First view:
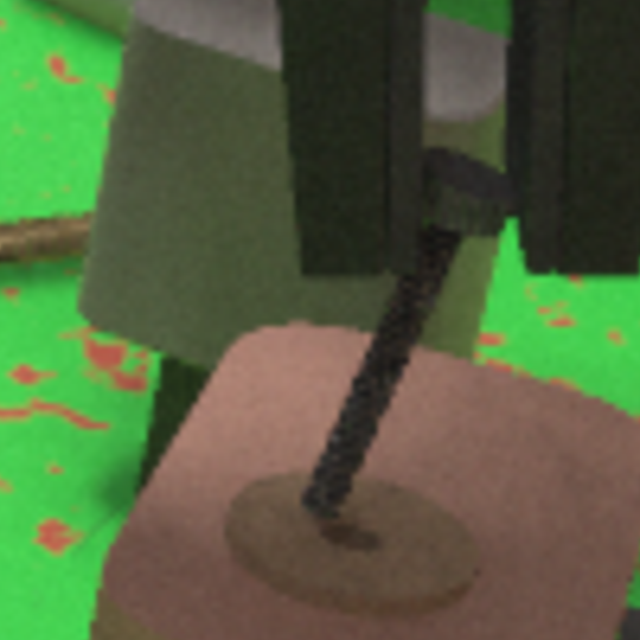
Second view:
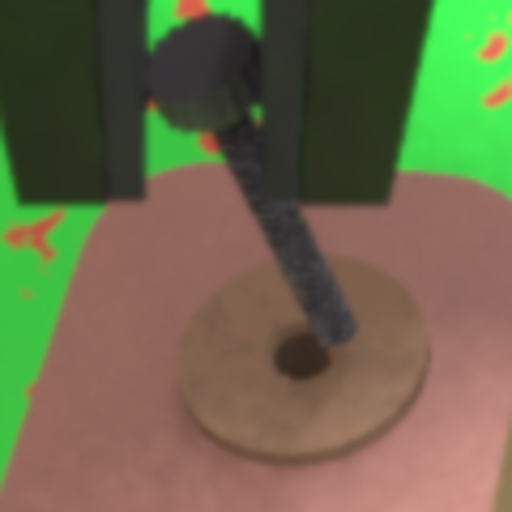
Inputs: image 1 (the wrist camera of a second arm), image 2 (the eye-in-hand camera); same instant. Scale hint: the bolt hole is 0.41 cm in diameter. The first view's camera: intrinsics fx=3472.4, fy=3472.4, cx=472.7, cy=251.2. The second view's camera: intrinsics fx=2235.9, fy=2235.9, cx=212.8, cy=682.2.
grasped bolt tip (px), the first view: (318, 508)
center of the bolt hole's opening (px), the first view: (354, 532)
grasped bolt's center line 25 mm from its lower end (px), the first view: (460, 193)
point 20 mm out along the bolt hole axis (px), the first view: (413, 269)
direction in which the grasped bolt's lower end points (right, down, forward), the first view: [-0.39, 0.85, 0.36]
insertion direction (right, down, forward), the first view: [-0.21, 0.90, 0.39]
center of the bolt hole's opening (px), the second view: (301, 351)
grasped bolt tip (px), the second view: (338, 332)
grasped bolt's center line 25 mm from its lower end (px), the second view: (206, 73)
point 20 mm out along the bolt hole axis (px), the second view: (254, 144)
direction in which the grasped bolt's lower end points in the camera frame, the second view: [0.36, 0.49, 0.80]
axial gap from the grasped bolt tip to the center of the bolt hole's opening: 1 mm
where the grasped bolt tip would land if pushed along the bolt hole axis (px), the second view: (340, 346)
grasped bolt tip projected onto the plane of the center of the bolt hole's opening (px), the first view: (315, 527)

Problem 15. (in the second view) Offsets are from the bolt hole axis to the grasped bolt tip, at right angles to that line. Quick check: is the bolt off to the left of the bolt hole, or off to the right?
It's off to the right.

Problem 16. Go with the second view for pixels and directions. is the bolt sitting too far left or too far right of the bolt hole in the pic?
too far right

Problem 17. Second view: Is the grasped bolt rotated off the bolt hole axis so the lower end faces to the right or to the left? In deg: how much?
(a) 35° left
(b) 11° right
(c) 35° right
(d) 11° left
b

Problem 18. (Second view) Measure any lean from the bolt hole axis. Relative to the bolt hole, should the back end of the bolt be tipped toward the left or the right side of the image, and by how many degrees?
Toward the right side, 11 degrees

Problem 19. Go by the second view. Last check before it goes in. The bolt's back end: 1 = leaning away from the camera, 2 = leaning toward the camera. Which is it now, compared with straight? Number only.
1

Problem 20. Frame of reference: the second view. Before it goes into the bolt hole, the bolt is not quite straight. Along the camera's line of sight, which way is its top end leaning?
Away from the camera

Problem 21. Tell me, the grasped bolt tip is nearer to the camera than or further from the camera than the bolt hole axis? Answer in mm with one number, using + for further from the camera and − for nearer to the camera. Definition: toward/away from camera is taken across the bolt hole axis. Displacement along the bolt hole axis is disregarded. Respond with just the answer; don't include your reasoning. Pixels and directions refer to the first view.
0
